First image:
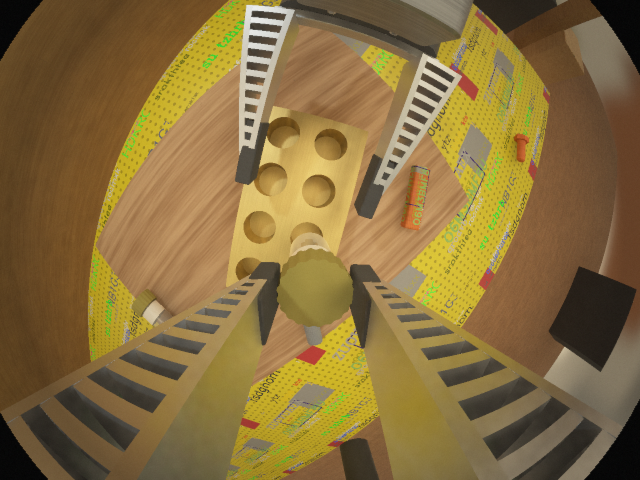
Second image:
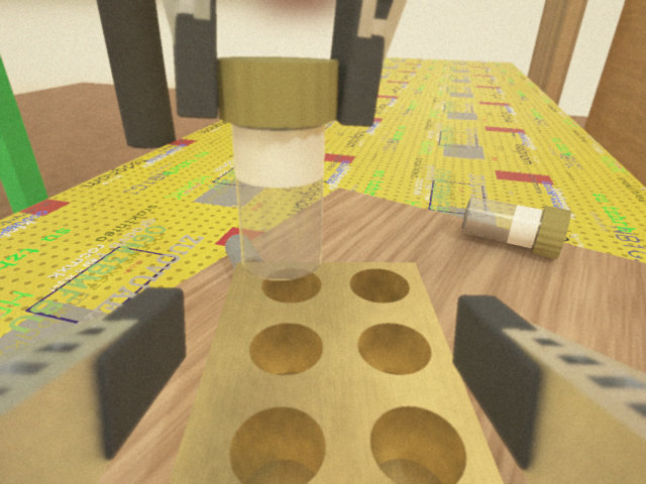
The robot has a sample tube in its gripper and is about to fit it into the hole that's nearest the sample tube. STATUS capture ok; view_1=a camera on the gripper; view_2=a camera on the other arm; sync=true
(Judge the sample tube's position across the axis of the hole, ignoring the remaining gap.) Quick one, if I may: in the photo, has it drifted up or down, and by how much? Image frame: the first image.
Down, 1.1 mm

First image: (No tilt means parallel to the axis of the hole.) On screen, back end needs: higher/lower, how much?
Higher, 3°
